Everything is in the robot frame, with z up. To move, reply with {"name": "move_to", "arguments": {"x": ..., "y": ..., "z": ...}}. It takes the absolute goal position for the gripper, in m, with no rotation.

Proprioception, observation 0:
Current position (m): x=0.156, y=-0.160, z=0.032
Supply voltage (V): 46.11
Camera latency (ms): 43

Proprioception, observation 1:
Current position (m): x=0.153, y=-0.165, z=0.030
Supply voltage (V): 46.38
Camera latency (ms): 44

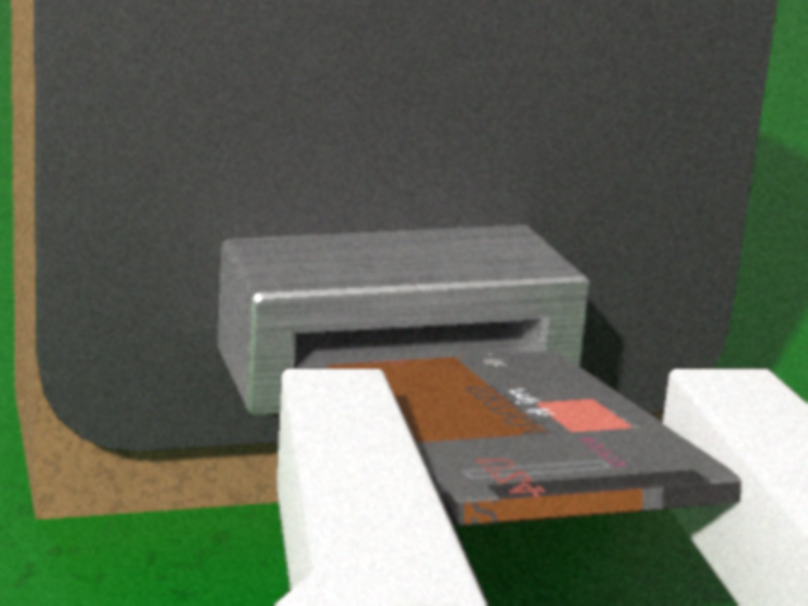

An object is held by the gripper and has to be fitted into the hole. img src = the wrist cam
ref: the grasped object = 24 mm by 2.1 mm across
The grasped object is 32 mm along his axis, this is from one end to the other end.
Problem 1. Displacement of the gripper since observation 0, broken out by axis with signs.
x=-0.003, y=-0.005, z=-0.002

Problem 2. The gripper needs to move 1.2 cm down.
{"name": "move_to", "arguments": {"x": 0.153, "y": -0.165, "z": 0.018}}
